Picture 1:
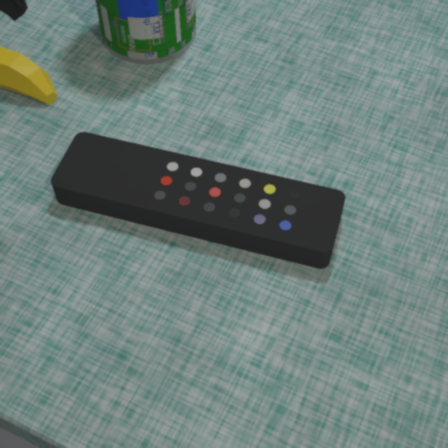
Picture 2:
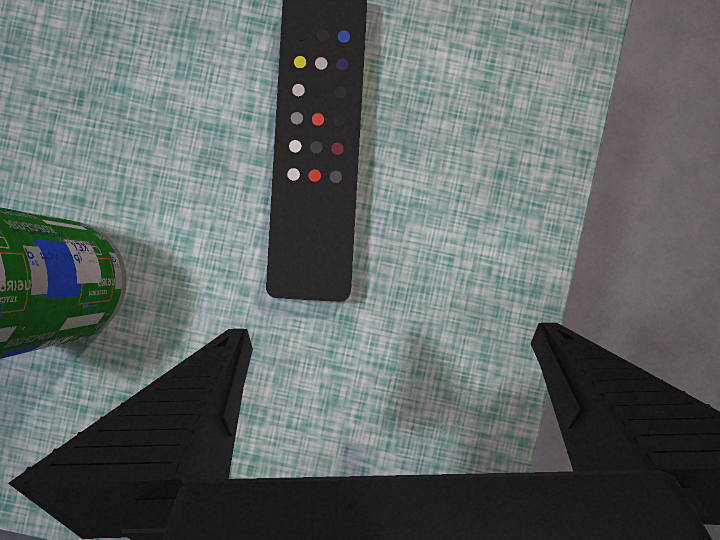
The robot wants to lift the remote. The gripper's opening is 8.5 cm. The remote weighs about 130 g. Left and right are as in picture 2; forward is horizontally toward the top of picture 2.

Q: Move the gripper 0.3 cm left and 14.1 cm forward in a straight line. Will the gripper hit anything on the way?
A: No
